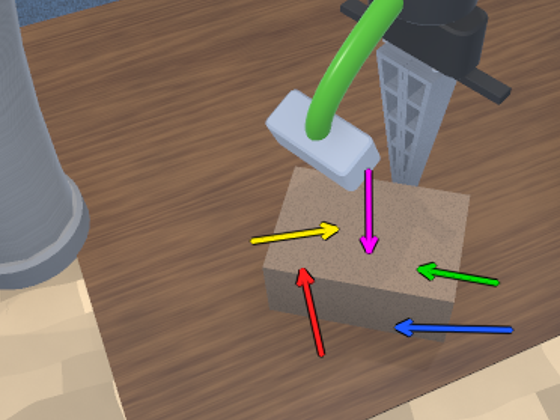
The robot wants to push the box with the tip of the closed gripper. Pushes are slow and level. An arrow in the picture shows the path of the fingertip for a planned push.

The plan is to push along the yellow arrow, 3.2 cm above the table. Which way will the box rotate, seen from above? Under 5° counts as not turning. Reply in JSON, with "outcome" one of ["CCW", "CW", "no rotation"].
{"outcome": "CW"}
